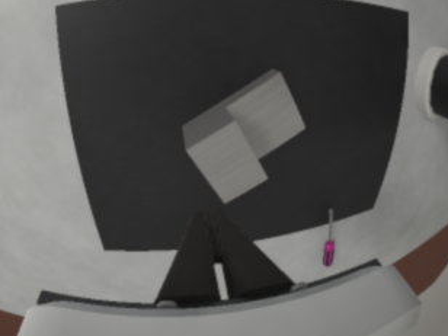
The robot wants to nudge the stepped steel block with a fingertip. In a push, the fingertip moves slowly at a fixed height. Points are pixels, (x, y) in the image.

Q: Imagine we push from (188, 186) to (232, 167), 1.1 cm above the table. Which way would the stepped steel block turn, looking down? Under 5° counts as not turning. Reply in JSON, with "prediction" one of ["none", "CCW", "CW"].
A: {"prediction": "CCW"}
